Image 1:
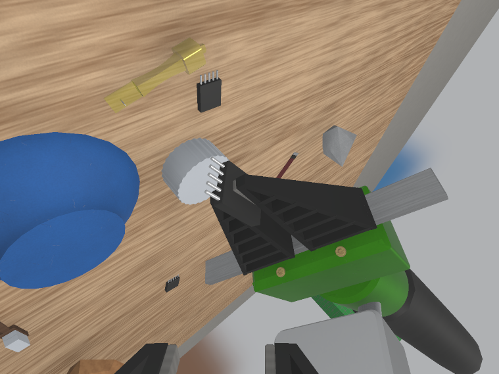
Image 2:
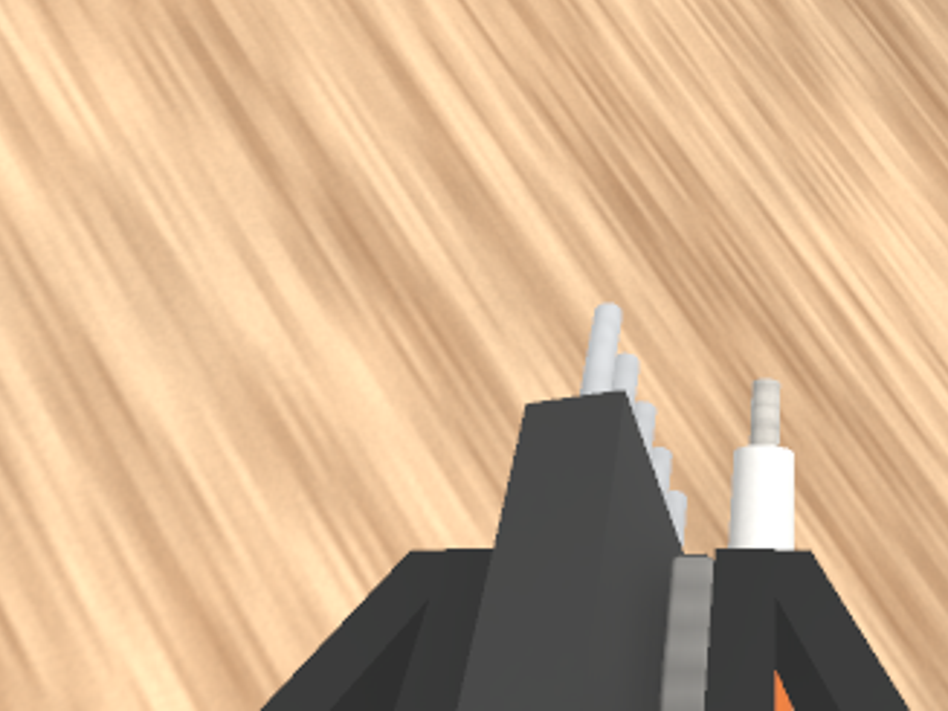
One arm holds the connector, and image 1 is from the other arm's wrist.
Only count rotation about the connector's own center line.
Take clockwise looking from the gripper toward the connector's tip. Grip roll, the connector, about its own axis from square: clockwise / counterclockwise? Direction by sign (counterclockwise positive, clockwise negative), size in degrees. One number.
11
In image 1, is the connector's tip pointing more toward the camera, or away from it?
Toward
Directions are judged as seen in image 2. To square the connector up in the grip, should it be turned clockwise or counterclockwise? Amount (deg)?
Clockwise, 11°
